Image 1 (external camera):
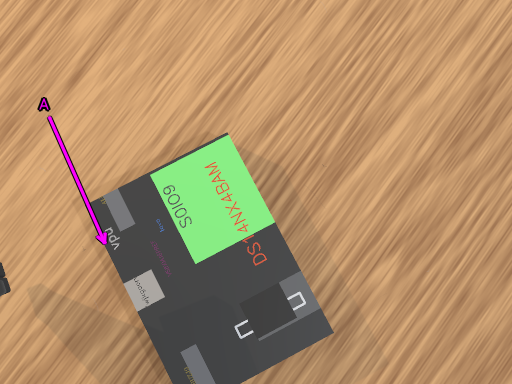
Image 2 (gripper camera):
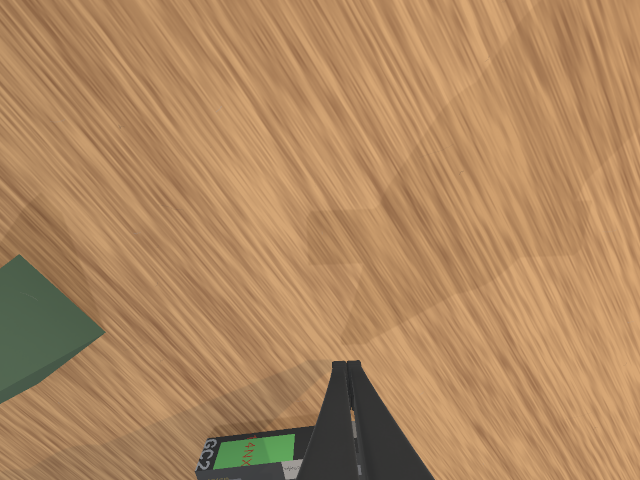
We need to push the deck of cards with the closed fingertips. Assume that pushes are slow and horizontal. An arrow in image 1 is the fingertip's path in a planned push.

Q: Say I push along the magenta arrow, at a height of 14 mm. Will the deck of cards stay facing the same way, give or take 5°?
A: No
